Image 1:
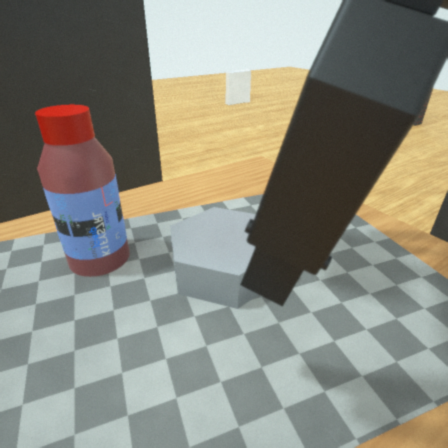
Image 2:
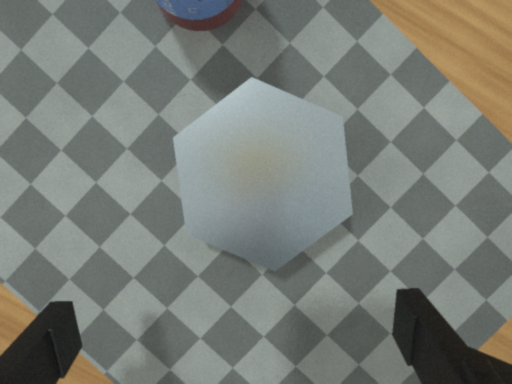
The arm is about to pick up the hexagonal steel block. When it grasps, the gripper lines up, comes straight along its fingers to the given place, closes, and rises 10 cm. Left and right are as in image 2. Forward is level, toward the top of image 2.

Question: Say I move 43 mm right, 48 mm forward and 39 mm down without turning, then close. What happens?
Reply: A finger hits the hexagonal steel block on the way in.

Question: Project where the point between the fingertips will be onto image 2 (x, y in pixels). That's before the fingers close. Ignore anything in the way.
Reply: (338, 174)

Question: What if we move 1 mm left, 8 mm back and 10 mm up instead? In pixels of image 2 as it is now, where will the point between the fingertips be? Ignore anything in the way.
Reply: (229, 354)

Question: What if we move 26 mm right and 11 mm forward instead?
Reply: (313, 286)

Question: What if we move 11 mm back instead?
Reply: (236, 349)
